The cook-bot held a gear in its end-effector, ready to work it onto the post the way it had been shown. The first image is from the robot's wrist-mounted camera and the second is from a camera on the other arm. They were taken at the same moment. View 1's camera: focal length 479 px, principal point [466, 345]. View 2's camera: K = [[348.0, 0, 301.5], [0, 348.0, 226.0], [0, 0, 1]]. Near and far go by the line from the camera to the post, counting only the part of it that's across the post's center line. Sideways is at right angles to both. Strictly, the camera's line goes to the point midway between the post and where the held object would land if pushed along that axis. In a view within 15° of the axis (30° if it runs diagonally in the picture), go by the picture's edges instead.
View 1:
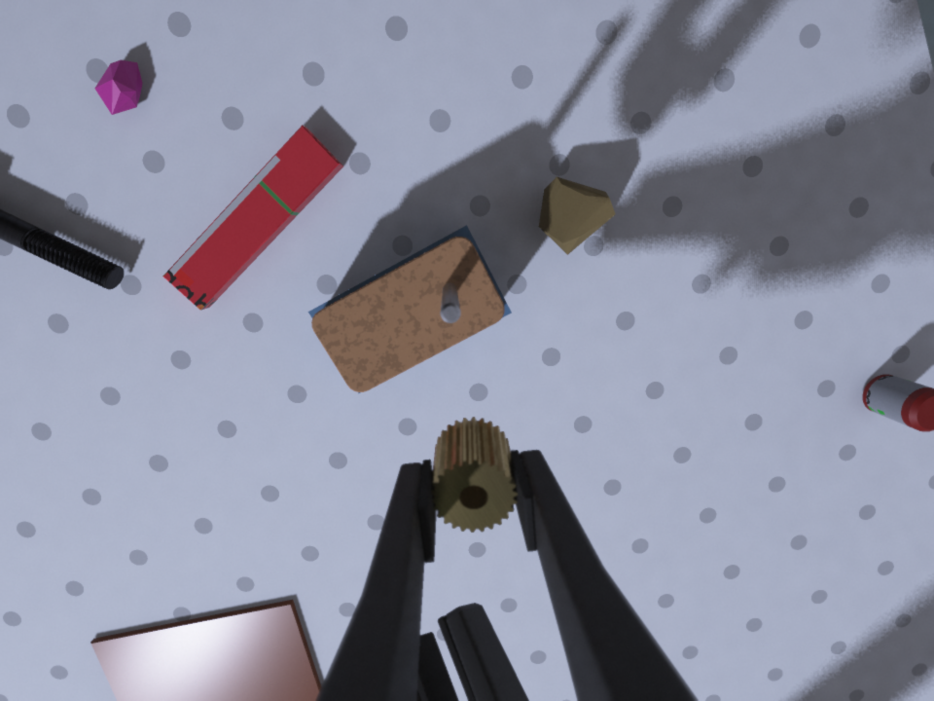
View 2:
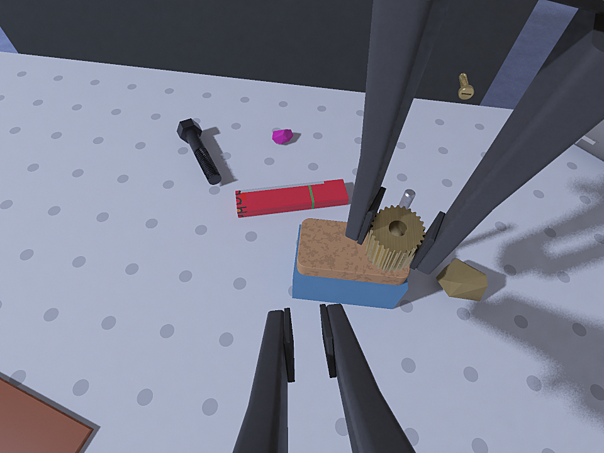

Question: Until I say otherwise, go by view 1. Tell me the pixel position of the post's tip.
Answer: [450, 313]

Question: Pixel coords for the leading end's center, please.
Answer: [472, 450]

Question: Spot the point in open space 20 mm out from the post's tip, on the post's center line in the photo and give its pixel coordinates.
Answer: [451, 327]

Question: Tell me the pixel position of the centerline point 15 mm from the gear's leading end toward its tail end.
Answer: [473, 483]

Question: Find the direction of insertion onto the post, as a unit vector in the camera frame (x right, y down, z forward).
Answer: [-0.04, -0.22, 0.97]

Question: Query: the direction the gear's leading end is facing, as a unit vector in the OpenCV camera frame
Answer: [-0.01, -0.35, 0.94]

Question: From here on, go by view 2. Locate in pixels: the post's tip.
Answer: [410, 192]

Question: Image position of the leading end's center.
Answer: [389, 249]

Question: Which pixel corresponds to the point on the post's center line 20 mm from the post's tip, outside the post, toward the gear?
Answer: [423, 164]

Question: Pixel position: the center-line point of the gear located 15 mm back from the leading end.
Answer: [395, 234]

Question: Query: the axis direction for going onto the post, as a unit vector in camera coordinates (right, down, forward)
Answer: [-0.04, 0.53, 0.84]

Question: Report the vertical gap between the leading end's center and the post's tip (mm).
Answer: 3

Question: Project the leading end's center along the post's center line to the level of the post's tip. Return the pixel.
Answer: [387, 253]

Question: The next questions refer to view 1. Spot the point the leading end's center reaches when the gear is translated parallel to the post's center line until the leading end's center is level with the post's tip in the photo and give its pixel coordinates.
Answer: [471, 444]

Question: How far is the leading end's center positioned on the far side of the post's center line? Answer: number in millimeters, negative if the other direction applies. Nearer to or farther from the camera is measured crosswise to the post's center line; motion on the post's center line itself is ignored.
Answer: 38

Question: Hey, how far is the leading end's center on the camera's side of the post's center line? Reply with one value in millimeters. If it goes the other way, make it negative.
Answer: -38

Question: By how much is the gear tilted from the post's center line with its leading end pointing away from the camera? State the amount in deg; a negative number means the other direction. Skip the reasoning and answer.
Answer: -7.0
